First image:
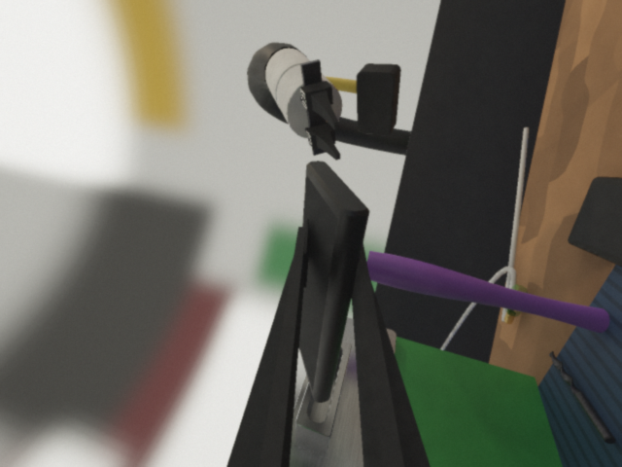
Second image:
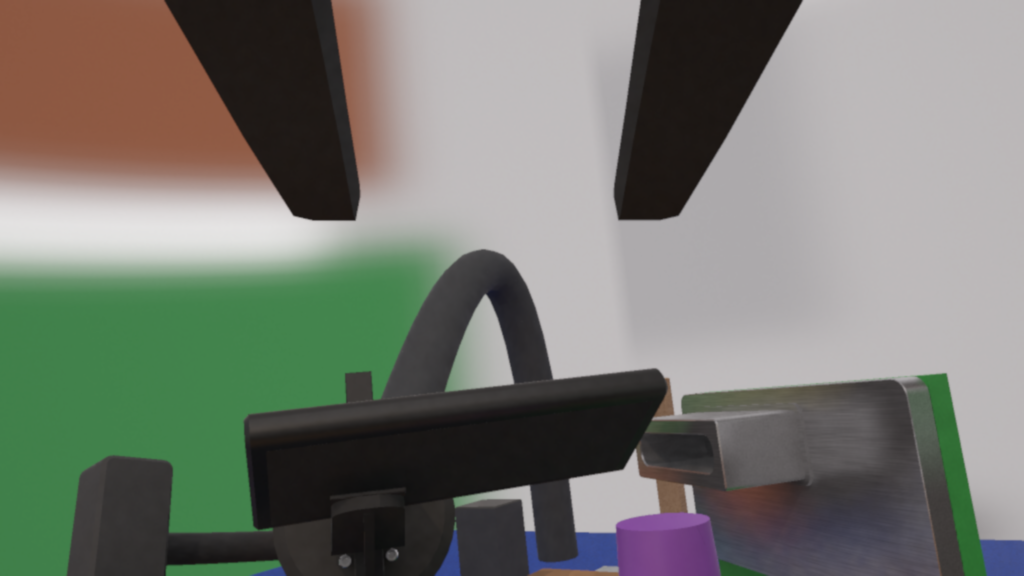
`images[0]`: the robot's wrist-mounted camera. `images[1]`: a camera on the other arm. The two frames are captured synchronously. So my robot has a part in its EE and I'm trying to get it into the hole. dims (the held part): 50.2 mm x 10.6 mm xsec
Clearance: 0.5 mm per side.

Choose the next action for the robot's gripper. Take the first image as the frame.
Tilt the part's tail end 3 degrees toward the camera, pivoting on its tip. Roll it 34 degrees clockwise, as seen from its tail end. Shift the part 1.09 cm right and 0.32 cm toward the camera. Then slide it straight in.
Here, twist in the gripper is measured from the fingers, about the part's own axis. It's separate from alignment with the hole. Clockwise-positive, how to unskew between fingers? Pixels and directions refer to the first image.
+19°
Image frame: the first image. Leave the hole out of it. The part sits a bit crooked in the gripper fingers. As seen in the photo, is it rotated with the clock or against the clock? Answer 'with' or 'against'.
against
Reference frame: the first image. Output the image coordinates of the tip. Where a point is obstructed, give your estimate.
[311, 363]
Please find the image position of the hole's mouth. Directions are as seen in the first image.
[326, 379]
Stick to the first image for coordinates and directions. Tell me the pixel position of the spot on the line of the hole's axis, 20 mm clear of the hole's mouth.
[328, 362]
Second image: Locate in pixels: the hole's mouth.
[673, 451]
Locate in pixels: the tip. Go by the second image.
[640, 421]
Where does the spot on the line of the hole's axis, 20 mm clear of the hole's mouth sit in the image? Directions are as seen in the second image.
[619, 458]
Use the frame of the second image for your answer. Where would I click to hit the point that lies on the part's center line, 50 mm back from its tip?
[500, 441]
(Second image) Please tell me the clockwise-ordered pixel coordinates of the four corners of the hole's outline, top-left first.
[638, 433], [709, 435], [715, 474], [642, 464]
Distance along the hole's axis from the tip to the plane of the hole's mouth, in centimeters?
1.10 cm
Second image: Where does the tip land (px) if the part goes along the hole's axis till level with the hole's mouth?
[669, 417]
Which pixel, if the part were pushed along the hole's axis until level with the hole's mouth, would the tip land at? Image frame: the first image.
[310, 371]
